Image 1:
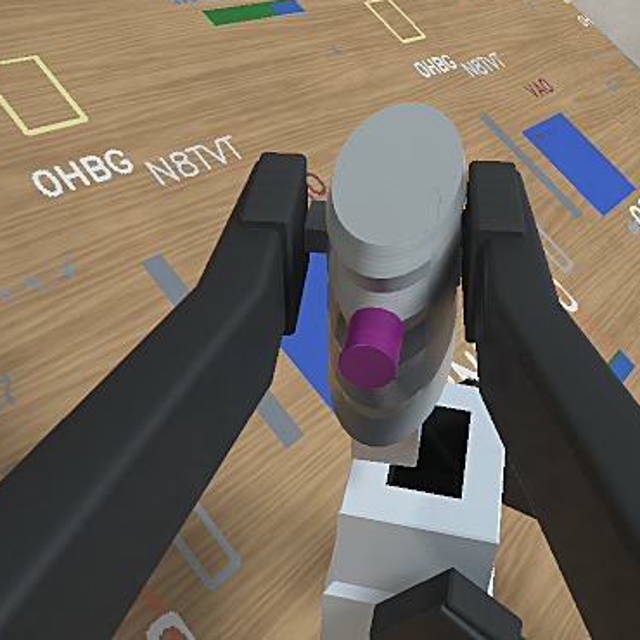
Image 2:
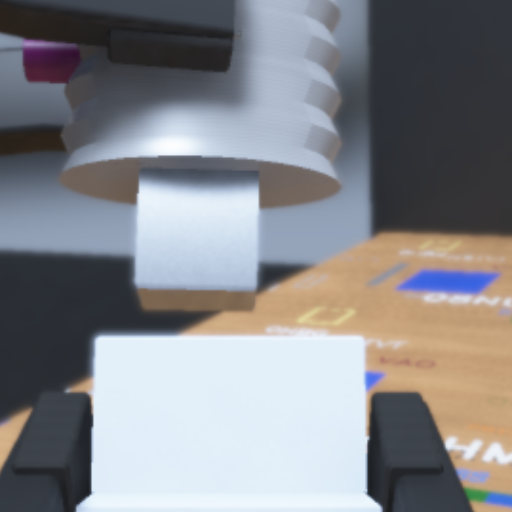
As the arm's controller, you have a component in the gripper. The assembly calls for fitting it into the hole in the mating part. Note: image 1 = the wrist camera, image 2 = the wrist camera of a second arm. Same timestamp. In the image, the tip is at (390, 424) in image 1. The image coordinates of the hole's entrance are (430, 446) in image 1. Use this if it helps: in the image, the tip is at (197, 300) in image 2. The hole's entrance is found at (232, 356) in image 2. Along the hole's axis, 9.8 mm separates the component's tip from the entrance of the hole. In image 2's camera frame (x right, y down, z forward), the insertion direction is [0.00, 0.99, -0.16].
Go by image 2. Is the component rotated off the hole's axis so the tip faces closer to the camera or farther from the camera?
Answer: closer
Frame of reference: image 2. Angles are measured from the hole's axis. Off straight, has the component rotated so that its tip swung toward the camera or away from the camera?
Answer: Toward the camera
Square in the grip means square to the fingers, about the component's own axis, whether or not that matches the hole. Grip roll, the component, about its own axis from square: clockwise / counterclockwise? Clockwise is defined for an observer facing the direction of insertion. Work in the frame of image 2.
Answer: clockwise
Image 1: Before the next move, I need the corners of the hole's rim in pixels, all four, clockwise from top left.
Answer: (403, 399), (471, 411), (461, 499), (385, 484)
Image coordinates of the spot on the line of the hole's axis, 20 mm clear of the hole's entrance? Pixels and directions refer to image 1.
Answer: (442, 365)
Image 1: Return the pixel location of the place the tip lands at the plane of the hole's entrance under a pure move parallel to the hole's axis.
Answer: (386, 463)
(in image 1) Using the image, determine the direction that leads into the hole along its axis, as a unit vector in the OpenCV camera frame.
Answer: [-0.08, 0.85, 0.52]
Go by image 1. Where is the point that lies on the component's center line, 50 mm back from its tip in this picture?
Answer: (399, 170)
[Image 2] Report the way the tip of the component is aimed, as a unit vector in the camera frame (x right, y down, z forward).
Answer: [-0.02, 0.98, -0.21]
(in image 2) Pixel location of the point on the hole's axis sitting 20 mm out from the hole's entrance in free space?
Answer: (232, 218)
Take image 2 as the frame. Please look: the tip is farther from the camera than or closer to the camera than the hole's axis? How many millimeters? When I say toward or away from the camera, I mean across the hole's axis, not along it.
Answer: farther, 7.4 mm
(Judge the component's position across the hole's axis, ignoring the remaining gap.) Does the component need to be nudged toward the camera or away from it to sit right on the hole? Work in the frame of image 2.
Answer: Toward it
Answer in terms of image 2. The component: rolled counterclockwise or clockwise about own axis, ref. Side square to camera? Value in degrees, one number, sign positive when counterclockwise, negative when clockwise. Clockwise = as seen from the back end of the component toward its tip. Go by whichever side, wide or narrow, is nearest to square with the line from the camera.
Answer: -2
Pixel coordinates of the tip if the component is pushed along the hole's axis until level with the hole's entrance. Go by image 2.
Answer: (196, 366)
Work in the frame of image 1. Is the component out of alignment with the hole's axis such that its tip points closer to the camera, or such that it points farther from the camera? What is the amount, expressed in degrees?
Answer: closer, 1 degree
